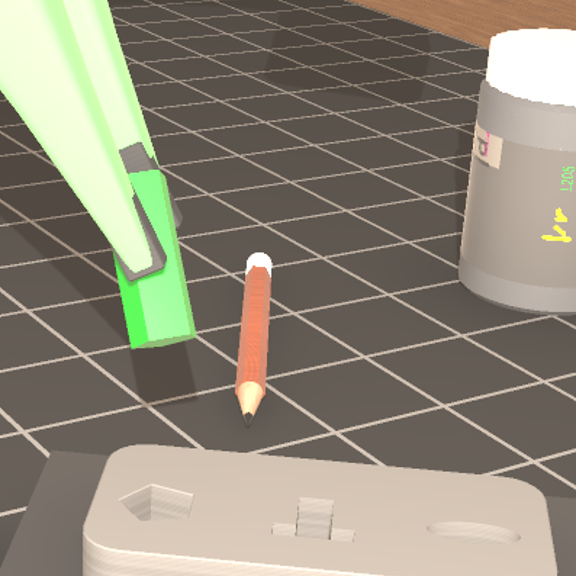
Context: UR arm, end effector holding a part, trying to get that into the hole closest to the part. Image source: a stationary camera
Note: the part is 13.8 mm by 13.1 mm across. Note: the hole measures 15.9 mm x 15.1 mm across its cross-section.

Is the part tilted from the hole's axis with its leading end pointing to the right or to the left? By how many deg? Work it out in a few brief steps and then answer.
Leading end at (165, 341)
30 mm back along its center line: (138, 198)
If it were straight, that would be at (171, 201)
The difference has a component of 33.8 px to the left
At about 4.99 px/mm, that's 33.8 / 4.99 = 6.8 mm
Its upper end leans asin(6.8 / 30) = 13° that way, so its leading end points to the right
So: 13 degrees right
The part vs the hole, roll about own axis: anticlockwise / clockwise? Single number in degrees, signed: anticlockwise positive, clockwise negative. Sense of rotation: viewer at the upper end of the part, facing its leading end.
0
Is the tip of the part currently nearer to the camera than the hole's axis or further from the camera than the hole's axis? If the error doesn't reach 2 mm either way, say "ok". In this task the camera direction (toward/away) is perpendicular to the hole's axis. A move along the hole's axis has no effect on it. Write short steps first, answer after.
Leading end at (165, 341), hole at (158, 503)
Gap along the axis ≈ 35.1 mm
Pushed straight in, it lands at (159, 492)
Its miss has a component of 10.2 px further from the camera
Scale that way ≈ 2.29 px/mm
Offset = 10.2 / 2.29 = 4.5 mm
So: Further
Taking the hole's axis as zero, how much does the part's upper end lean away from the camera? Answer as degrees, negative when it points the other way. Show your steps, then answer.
If it were straight, the part would be seen about 67° from end-on
It's seen about 97° from end-on
Its upper end leans 97 - 67 = 30° further from the camera, so its leading end points nearer to the camera
So: 30
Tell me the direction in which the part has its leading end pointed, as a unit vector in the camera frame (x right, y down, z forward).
[0.19, 0.98, -0.07]
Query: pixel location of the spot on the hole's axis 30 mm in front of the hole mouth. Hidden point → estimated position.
(163, 373)
